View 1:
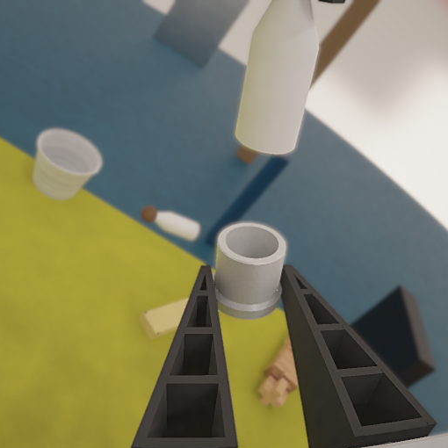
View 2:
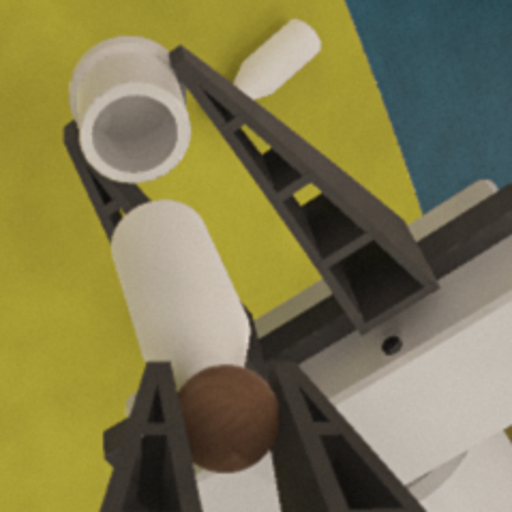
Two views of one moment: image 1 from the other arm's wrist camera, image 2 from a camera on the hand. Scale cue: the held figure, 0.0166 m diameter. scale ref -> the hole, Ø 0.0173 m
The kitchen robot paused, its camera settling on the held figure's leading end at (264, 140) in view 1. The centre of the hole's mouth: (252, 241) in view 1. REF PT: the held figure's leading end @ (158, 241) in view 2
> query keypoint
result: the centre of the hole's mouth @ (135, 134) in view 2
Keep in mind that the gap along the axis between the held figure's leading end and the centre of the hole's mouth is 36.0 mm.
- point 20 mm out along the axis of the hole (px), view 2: (143, 181)
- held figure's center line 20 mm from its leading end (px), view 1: (279, 70)
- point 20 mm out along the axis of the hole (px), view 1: (259, 186)
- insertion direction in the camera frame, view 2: [0.00, -0.58, 0.82]
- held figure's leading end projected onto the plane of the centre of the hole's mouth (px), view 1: (251, 247)
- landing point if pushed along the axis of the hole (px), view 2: (142, 148)
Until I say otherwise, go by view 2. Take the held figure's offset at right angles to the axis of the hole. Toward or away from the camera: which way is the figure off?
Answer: Away from the camera
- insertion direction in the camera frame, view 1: [0.00, 0.81, 0.59]
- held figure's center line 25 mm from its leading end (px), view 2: (191, 326)
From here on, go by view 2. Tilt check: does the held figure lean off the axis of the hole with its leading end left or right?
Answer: left
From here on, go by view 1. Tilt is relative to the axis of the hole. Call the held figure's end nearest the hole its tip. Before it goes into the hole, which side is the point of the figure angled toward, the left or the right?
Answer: It's angled toward the left.
